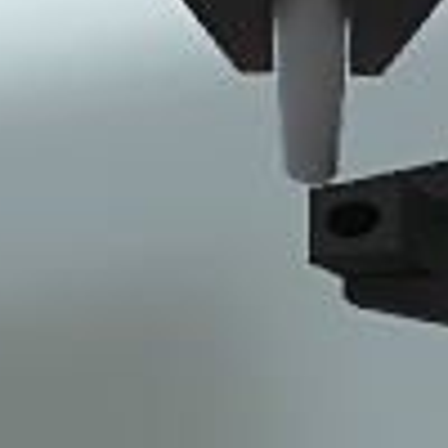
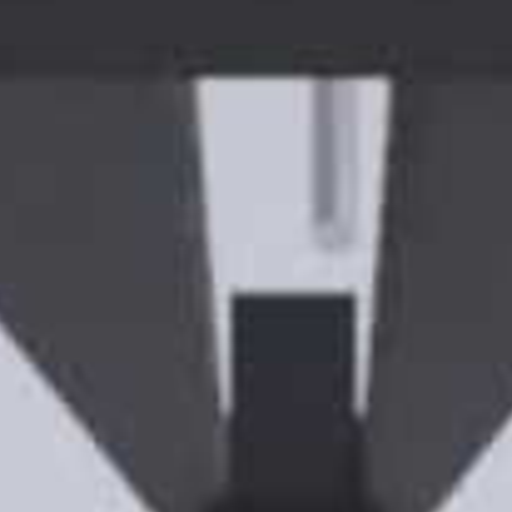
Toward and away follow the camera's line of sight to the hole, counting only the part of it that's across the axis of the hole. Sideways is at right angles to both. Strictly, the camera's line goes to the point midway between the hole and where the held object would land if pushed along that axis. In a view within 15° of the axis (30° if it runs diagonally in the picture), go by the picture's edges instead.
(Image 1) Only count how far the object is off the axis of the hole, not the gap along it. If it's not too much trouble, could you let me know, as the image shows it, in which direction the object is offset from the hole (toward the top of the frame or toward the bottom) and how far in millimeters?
Toward the top of the frame, 3.0 mm

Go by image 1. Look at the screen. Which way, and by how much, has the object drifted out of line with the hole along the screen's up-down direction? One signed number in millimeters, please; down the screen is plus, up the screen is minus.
-3.0 mm

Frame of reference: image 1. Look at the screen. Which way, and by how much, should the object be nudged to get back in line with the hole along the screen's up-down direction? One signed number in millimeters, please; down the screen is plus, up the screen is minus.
+3.0 mm

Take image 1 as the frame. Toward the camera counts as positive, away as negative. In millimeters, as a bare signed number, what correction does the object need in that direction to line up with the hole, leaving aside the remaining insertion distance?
1.9

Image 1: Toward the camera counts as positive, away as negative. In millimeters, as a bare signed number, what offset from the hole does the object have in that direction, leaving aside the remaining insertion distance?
-1.9

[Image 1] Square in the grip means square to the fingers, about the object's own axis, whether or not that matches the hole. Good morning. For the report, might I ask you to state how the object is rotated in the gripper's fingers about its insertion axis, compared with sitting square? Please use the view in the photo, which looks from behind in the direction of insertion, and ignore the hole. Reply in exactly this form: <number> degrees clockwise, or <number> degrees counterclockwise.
6 degrees clockwise

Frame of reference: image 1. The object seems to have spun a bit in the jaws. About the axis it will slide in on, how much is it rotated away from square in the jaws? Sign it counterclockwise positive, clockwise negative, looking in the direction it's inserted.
-6°

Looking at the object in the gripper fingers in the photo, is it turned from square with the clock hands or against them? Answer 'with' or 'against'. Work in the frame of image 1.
with

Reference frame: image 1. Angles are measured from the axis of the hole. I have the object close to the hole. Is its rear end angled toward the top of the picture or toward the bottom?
Top

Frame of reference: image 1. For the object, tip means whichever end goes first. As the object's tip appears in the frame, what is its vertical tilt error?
Tip tilted down

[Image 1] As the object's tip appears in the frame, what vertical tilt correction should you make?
Tip tilted up

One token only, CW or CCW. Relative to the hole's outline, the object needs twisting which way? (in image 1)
CCW

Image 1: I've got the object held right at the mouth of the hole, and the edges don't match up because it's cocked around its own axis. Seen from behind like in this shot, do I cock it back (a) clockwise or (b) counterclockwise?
b

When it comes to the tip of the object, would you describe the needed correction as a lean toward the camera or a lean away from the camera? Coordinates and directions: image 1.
Toward
